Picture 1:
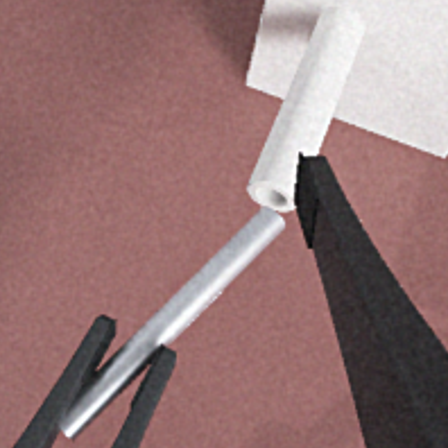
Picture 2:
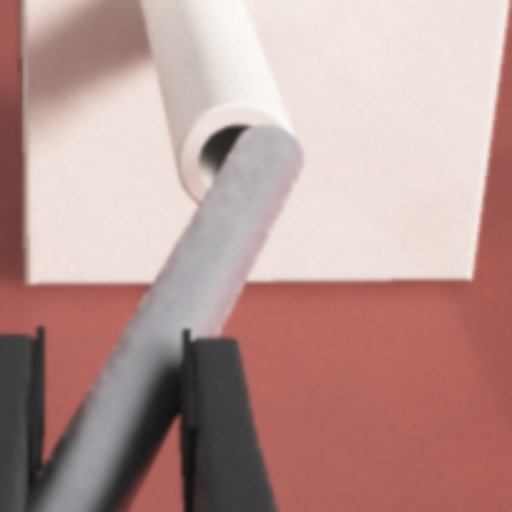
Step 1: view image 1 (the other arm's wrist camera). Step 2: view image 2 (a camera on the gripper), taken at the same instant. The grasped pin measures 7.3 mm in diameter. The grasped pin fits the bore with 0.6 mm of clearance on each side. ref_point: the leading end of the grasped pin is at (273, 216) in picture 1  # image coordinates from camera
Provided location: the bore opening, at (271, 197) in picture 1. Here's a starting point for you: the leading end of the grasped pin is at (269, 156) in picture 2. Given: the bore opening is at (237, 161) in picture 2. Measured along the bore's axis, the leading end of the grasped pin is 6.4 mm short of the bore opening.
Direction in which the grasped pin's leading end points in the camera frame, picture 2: [0.33, -0.53, 0.78]

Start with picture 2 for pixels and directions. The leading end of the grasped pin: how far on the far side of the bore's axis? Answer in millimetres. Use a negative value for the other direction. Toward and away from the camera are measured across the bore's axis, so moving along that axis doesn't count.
-2.2
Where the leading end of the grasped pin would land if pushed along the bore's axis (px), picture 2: (261, 133)
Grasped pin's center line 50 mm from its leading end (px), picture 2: (115, 435)
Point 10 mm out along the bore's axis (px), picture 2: (249, 199)
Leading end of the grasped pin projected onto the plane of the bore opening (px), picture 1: (282, 195)

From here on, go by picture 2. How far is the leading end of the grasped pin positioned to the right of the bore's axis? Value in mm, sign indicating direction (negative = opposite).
+3.2

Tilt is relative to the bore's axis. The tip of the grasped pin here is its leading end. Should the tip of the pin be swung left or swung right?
It should be swung left.
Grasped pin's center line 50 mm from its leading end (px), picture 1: (125, 365)
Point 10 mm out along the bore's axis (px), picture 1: (257, 231)
